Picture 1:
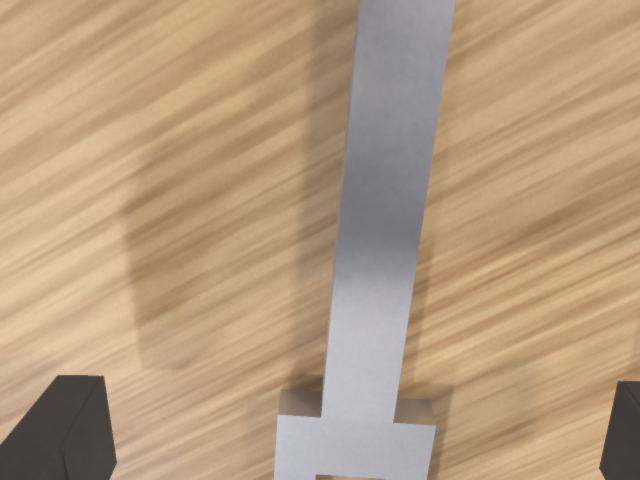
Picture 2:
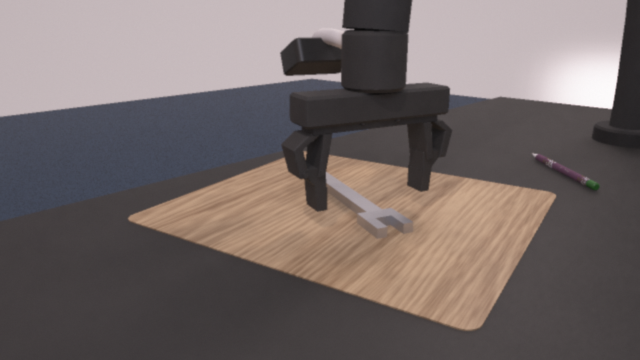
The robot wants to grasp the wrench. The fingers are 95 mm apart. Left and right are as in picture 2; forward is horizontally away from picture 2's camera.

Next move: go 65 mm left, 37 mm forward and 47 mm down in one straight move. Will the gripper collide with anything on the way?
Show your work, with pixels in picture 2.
Path of the gripper's tip: (369, 196) to (297, 228)
Height above the table: 19 mm to -28 mm
After 37 mm, a finger hits the table at (387, 205).
Answer: Yes
